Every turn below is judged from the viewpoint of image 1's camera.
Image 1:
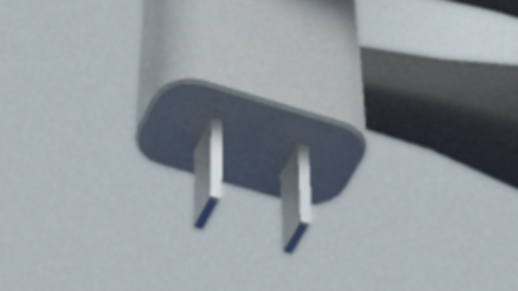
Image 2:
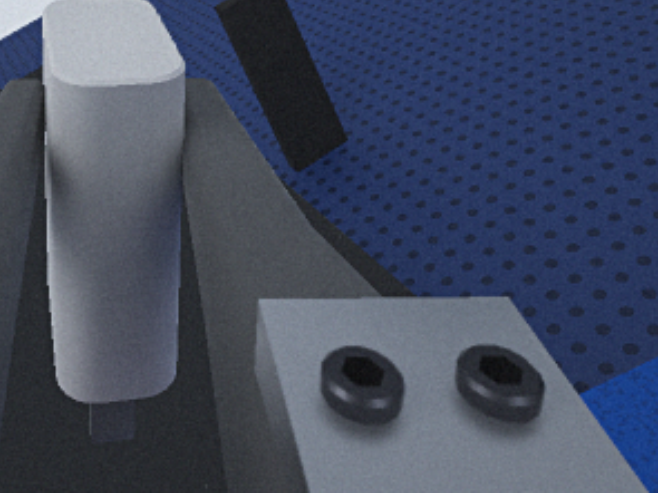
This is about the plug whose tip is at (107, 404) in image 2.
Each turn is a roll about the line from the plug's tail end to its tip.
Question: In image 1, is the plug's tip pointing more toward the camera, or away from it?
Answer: toward

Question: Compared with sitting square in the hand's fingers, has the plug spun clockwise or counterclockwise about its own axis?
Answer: clockwise

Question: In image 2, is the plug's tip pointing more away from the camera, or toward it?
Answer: away
